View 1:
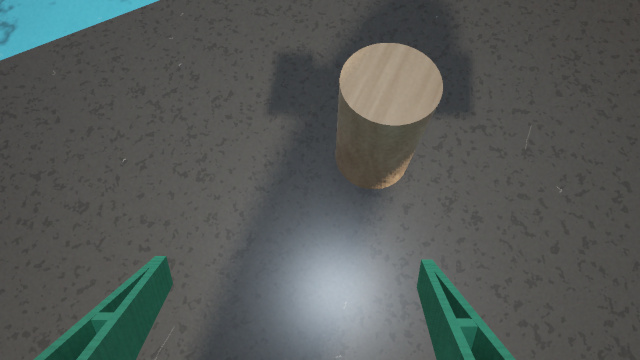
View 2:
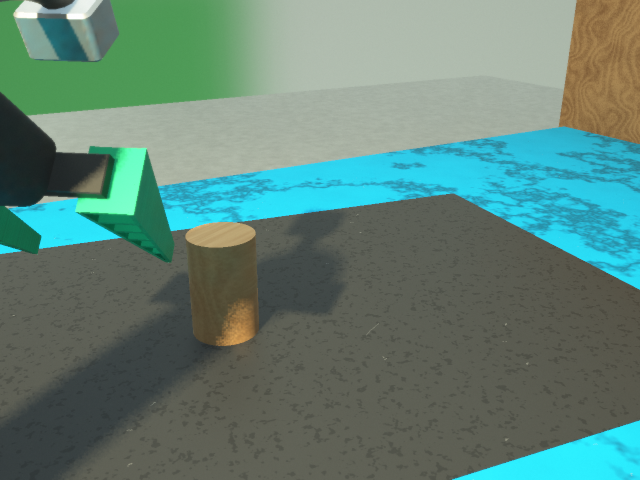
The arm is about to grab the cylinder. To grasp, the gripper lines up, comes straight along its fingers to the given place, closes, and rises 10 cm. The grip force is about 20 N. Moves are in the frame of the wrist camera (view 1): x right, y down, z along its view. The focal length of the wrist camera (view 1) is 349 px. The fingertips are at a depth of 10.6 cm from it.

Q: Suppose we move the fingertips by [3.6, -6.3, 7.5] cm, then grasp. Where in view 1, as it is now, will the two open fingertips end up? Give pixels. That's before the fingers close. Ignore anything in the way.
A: [299, 112] and [446, 113]

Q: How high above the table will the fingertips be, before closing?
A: 5.6 cm

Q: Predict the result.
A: It's held firmly, and lifts cleanly.
